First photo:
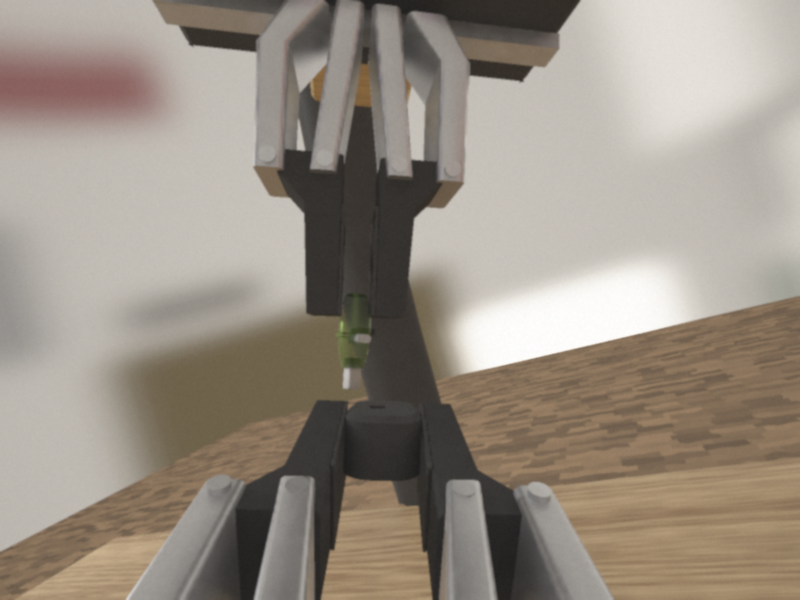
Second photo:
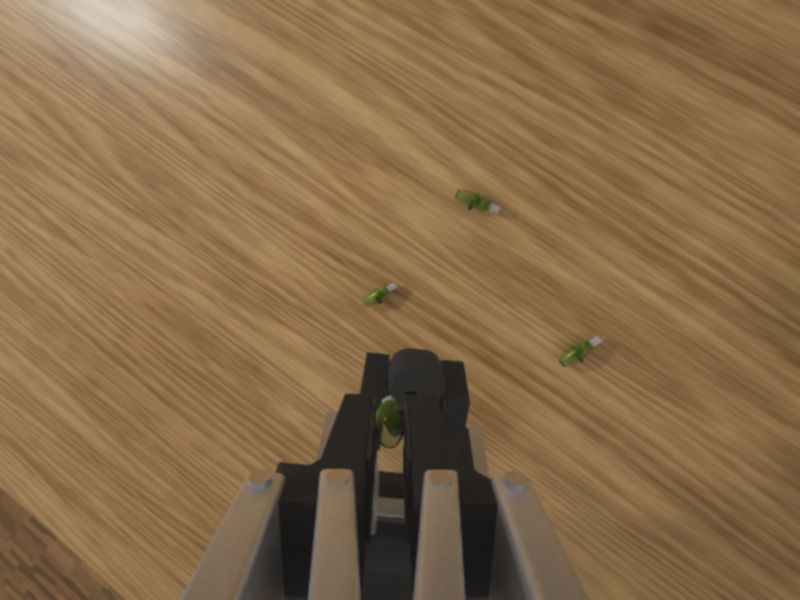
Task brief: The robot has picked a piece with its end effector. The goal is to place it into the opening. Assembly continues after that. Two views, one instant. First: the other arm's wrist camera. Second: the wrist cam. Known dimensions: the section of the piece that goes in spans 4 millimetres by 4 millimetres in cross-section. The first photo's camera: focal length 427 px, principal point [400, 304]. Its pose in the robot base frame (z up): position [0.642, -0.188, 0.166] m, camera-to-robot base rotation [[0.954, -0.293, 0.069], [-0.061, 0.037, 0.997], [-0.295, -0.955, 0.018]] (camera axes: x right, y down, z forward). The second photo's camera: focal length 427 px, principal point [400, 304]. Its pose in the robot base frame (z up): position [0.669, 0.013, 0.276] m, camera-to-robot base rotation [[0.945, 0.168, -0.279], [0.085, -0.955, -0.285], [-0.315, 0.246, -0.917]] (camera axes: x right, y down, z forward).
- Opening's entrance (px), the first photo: [377, 406]
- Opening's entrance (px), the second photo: [410, 397]
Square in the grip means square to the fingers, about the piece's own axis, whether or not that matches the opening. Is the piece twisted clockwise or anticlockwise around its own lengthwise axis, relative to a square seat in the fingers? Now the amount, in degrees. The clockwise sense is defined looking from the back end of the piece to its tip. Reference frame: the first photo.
28° anticlockwise
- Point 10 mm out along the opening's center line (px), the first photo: [378, 372]
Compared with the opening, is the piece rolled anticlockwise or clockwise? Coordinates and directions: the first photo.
Anticlockwise
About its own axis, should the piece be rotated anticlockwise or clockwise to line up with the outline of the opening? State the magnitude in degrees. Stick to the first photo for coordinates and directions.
34° clockwise
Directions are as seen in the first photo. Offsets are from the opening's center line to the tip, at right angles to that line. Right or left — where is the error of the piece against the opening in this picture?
Left
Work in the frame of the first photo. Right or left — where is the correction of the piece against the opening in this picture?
Right
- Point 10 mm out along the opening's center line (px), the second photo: [411, 411]
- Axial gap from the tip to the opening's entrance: 5 mm
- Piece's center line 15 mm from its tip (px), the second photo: [389, 420]
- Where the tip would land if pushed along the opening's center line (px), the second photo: [389, 395]
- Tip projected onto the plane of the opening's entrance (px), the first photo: [350, 406]
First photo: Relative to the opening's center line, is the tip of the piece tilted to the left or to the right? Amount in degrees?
0°
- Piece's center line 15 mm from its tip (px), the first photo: [354, 337]
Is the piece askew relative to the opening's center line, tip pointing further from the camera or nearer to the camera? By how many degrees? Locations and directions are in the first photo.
7° nearer
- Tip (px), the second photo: [389, 402]
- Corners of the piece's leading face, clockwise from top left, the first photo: [342, 388], [354, 388], [361, 389], [348, 388]
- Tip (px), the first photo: [351, 388]
